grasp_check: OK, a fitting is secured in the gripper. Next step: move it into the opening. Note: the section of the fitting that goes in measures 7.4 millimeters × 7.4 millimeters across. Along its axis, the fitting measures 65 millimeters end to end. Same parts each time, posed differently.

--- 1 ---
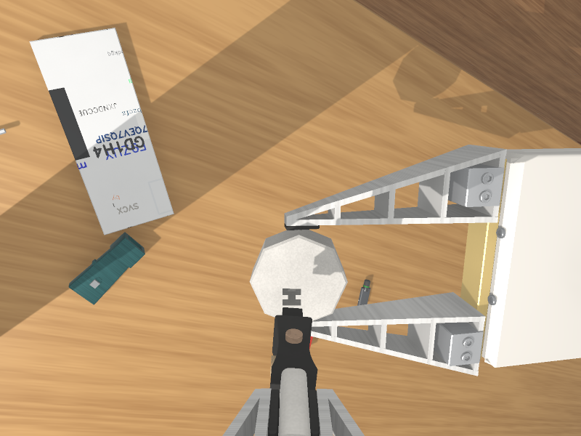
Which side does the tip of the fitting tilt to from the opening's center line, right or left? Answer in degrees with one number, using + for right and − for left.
-1

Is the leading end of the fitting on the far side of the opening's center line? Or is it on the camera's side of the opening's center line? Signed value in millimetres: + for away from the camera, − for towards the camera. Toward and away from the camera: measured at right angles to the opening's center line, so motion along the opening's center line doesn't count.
-4

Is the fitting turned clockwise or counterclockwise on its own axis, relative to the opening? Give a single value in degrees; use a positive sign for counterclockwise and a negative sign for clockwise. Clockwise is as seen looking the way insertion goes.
-5
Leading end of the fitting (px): (291, 314)
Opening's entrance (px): (291, 297)
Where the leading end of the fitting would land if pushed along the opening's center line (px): (292, 289)
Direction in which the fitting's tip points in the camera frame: [0.00, -0.28, 0.96]
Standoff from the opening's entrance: 23 mm

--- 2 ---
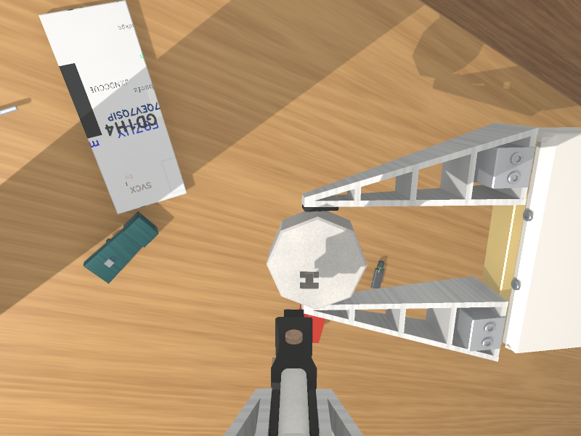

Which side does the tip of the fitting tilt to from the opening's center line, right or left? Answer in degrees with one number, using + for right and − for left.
-1

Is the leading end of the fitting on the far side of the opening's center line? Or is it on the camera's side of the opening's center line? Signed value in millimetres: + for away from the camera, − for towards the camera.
5

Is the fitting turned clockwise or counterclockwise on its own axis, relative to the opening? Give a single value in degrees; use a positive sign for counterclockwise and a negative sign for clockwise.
0
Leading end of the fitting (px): (293, 316)
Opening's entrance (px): (309, 280)
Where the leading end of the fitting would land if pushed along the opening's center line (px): (295, 290)
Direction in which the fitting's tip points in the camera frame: [0.01, -0.27, 0.96]
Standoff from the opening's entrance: 21 mm

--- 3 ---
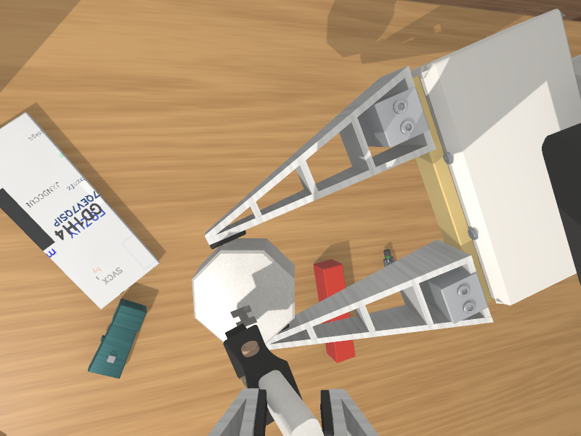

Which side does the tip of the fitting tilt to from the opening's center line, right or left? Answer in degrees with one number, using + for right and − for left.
-21

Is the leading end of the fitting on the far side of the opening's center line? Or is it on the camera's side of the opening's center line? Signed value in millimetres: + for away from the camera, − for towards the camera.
4

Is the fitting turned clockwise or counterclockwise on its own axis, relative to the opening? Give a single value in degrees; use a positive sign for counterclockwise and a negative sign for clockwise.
-4
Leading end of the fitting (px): (236, 334)
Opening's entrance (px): (243, 317)
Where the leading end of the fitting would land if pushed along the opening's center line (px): (238, 324)
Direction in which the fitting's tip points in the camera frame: [-0.39, -0.14, 0.91]
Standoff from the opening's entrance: 8 mm

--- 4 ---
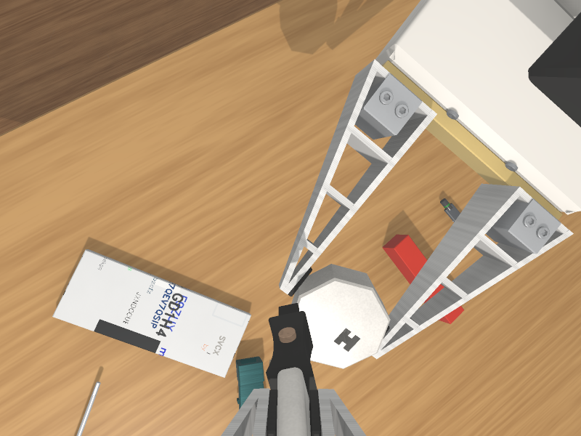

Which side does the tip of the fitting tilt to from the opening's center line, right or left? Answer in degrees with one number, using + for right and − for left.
-2

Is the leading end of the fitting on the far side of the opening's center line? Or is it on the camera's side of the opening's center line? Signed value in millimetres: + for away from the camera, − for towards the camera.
-22

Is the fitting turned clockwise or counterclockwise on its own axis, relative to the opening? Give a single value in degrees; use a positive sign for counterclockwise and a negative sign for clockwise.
-39
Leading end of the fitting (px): (290, 311)
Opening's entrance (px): (347, 340)
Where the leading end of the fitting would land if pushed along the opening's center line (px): (290, 297)
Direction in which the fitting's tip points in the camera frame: [-0.02, -0.31, 0.95]
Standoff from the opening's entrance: 12 mm
